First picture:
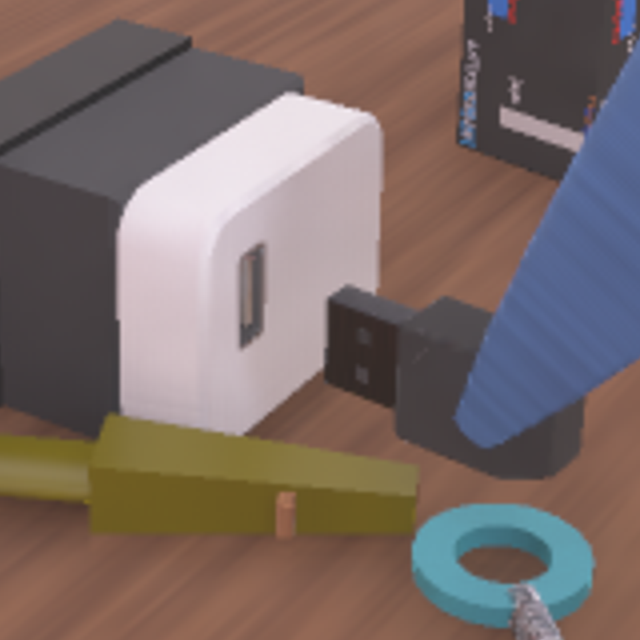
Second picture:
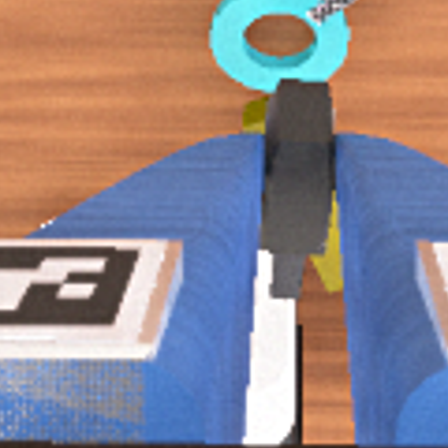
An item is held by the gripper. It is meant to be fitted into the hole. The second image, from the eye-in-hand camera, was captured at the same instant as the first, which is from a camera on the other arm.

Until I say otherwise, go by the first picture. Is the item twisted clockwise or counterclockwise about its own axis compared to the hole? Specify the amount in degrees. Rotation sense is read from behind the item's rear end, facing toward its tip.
0°
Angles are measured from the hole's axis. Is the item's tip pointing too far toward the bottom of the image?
No
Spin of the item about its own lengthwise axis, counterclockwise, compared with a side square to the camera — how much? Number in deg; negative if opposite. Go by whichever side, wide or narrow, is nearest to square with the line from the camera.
35
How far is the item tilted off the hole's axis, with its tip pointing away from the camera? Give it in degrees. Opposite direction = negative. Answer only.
4
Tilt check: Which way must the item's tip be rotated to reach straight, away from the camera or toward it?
The tip must be rotated 4° toward the camera.
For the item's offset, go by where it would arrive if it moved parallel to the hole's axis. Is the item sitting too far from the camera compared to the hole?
No
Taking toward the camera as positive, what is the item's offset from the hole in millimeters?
10.7 mm
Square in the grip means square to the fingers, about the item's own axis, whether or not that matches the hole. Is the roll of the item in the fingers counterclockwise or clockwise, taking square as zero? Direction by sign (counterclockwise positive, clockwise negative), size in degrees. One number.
0
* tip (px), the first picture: (334, 333)
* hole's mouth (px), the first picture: (251, 296)
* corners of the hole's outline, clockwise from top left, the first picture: (240, 260), (262, 244), (261, 330), (239, 347)
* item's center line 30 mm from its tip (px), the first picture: (549, 416)
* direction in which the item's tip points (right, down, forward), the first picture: [-0.79, -0.28, 0.54]
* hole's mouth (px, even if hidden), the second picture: (226, 315)
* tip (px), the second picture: (284, 266)
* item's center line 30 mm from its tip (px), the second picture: (302, 122)
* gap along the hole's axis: 18.0 mm
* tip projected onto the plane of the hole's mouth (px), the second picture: (285, 341)
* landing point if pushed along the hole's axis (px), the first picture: (210, 293)
